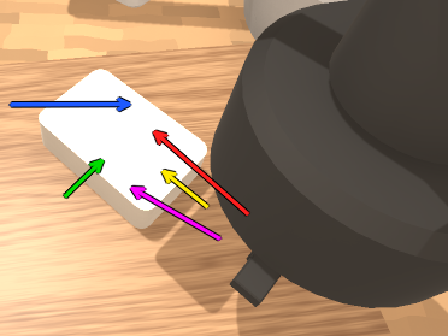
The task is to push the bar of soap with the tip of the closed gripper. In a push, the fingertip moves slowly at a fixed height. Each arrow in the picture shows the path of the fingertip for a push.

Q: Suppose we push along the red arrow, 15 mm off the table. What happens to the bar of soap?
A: It slides, and turns counterclockwise by about 15° (seen from above).
